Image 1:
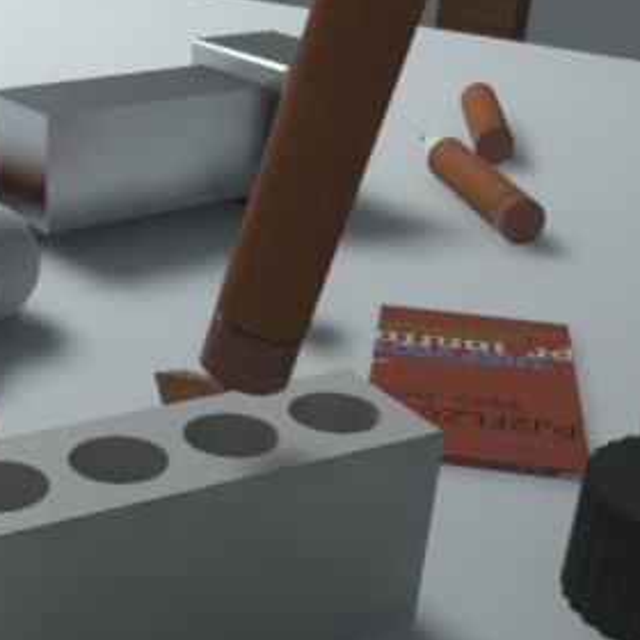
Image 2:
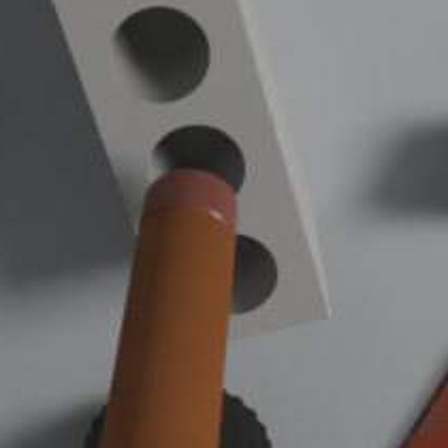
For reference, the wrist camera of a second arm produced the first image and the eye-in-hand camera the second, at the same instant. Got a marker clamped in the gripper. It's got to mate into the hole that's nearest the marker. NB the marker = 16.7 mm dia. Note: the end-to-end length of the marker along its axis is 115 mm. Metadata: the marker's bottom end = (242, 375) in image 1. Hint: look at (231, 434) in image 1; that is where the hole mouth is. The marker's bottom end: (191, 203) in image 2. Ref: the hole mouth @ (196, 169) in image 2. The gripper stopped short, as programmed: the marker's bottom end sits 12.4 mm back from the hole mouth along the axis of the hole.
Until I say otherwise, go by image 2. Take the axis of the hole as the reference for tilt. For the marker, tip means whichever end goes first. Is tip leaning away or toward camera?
toward
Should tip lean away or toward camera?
away
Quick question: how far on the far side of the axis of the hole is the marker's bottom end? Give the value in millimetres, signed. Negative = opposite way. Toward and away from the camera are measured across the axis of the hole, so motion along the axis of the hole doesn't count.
1.0
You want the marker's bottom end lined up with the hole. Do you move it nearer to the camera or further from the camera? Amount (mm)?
nearer, 1.0 mm
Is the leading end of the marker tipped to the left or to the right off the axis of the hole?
right
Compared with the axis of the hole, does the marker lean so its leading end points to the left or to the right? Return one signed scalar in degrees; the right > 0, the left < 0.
4
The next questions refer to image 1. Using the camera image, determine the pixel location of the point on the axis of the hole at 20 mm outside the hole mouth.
(238, 334)
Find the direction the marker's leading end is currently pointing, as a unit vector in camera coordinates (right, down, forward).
[-0.27, 0.82, 0.51]
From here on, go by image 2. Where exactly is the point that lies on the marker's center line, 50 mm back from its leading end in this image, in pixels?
(163, 414)
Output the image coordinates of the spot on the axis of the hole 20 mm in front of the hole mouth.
(195, 217)
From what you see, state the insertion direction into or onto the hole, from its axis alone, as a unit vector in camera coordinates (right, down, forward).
[0.07, -0.45, 0.89]
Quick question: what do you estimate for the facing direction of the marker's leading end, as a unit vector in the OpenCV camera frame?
[0.13, -0.64, 0.76]
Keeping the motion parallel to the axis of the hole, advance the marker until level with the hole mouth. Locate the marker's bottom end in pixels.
(191, 174)
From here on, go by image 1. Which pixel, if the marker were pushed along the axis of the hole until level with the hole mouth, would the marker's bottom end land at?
(237, 436)
